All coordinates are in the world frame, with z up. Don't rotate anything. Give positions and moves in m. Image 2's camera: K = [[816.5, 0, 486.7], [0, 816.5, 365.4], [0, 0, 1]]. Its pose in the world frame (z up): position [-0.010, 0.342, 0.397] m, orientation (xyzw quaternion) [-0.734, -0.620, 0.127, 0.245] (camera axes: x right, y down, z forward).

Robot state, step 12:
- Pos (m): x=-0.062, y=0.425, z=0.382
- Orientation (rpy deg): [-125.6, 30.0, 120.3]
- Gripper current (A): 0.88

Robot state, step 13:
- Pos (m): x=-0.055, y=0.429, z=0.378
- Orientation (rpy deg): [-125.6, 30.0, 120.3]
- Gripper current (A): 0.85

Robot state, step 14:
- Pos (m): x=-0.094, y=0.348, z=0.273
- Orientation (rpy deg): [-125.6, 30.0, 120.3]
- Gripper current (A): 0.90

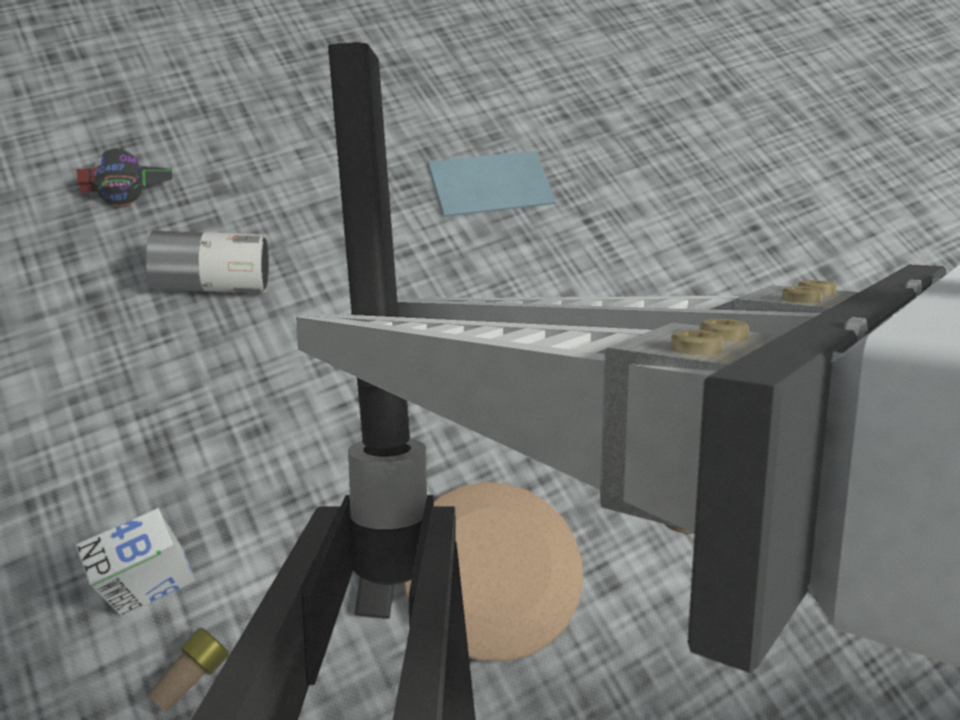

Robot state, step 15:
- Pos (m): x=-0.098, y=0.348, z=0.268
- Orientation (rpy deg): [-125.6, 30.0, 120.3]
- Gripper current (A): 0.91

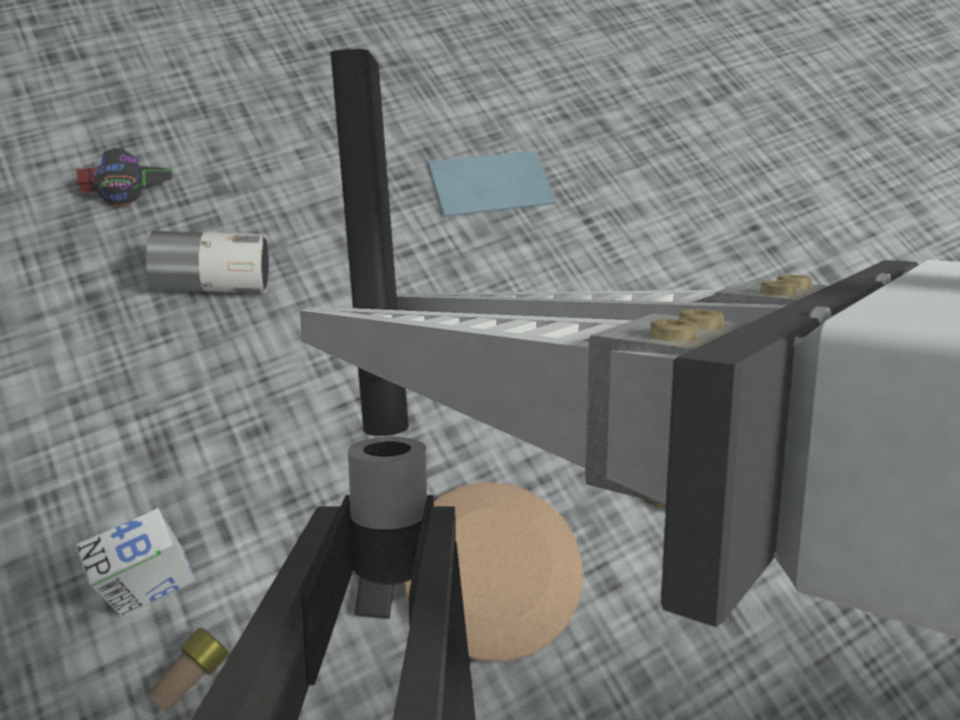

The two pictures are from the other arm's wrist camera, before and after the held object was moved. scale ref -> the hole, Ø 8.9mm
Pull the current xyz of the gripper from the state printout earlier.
x=-0.098, y=0.348, z=0.268
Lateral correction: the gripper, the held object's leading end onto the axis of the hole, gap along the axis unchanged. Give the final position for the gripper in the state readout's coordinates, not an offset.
x=-0.098, y=0.348, z=0.268
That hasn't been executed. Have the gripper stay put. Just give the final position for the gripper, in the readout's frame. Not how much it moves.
x=-0.098, y=0.348, z=0.268
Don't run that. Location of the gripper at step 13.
x=-0.055, y=0.429, z=0.378
